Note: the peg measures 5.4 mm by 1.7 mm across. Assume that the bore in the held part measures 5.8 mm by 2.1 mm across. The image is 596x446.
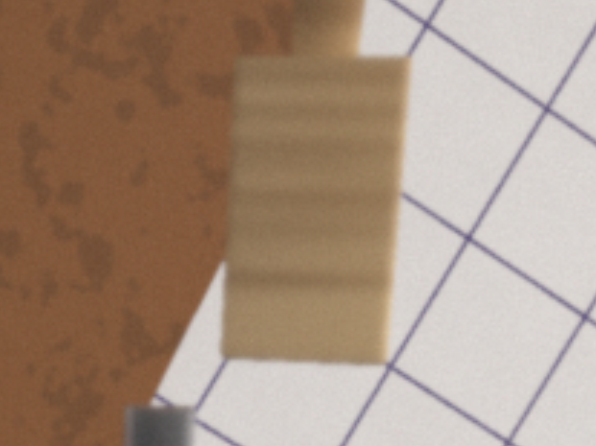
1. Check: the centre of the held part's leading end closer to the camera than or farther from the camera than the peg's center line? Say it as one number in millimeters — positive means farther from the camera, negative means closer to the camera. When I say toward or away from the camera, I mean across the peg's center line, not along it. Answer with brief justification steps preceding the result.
Leading end at [305, 354], peg at [160, 407]
Gap along the axis ≈ 4.0 mm
Pushed straight on, it lands at [301, 408]
Its miss has a component of 6.2 px farther from the camera
Scale that way ≈ 2.39 px/mm
Offset = 6.2 / 2.39 = 2.6 mm
So: 2.6
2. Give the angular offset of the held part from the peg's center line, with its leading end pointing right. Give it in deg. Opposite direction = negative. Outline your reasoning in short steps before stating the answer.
Leading end at [305, 354]
20 mm back along its center line: [323, 72]
If it were straight, that would be at [328, 72]
The difference has a component of 4.8 px left
At about 14.29 px/mm, that's 4.8 / 14.29 = 0.3 mm
Its rear end leans asin(0.3 / 20) = 1° that way, so its leading end points right
So: 1
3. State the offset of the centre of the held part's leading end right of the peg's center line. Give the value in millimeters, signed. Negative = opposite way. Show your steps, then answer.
Leading end at [305, 354], peg at [160, 407]
Gap along the axis ≈ 4.0 mm
Pushed straight on, it lands at [301, 408]
Its miss has a component of 141.0 px right
Scale that way ≈ 13.34 px/mm
Offset = 141.0 / 13.34 = 10.6 mm
So: 10.6
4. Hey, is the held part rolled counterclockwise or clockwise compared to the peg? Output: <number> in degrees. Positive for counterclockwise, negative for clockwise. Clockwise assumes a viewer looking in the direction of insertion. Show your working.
Across its leading end, its midline runs from [225, 351] to [387, 358]
Matched to the peg, that would run from [225, 354] to [385, 355]
So it's rolled about 14° clockwise
So: -14
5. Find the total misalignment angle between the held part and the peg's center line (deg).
1
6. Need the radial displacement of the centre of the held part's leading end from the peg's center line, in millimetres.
10.9
